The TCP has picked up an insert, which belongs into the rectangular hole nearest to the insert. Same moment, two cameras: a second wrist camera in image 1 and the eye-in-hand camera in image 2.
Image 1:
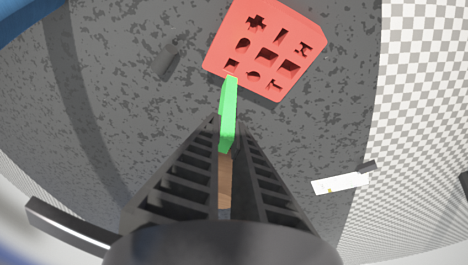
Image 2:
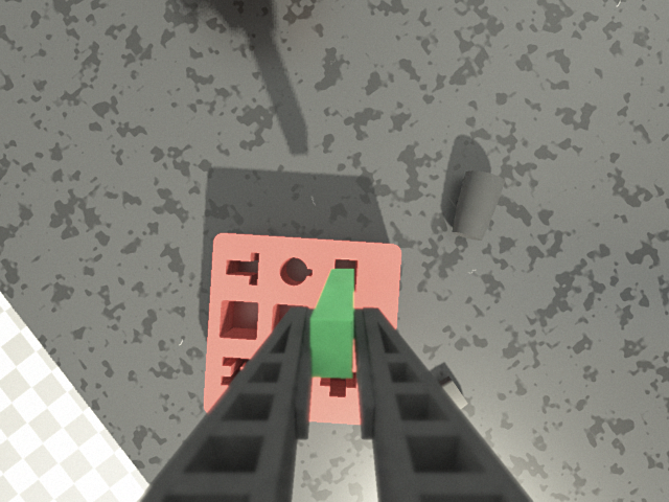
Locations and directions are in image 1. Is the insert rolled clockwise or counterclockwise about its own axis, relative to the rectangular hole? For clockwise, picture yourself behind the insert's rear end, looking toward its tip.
counterclockwise
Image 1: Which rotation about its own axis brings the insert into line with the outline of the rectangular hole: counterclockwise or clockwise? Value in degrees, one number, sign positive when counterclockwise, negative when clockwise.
-4
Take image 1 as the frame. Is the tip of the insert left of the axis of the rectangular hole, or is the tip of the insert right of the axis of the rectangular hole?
right
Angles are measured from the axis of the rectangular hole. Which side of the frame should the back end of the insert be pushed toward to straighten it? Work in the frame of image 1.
Left
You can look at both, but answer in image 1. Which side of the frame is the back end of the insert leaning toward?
Right
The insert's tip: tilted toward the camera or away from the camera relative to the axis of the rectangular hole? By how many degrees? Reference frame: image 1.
5° away
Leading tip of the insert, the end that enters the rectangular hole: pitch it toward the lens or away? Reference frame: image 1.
Toward the lens
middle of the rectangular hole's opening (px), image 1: [231, 66]
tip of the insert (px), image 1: [229, 82]
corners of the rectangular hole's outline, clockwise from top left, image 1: [229, 57], [239, 62], [232, 74], [222, 69]
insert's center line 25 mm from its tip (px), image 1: [227, 98]
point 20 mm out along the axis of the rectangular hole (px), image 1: [228, 77]
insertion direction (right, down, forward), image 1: [0.11, -0.73, 0.68]
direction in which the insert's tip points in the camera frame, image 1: [0.04, -0.68, 0.73]
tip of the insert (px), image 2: [342, 284]
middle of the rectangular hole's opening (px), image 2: [345, 275]
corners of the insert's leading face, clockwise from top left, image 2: [331, 268], [353, 268], [353, 300], [331, 300]
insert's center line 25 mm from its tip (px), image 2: [340, 297]
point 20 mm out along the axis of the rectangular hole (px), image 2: [346, 278]
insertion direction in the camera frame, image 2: [0.01, -0.01, 1.00]
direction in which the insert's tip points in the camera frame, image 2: [0.05, -0.10, 0.99]
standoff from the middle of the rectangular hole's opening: 2.89 cm
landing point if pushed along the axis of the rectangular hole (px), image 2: [342, 278]
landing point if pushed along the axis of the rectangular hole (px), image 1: [233, 65]
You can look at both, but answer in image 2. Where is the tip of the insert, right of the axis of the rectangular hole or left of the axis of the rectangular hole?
left
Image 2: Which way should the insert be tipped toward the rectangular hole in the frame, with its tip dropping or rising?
dropping
